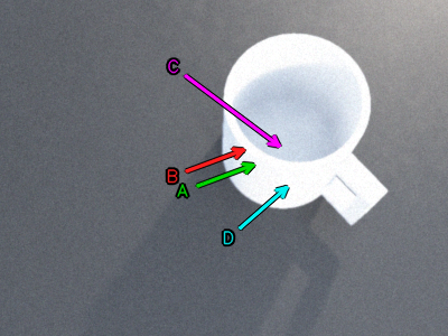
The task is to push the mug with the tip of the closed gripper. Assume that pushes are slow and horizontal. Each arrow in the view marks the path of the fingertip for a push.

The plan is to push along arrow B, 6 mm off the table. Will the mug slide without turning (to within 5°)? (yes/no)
no
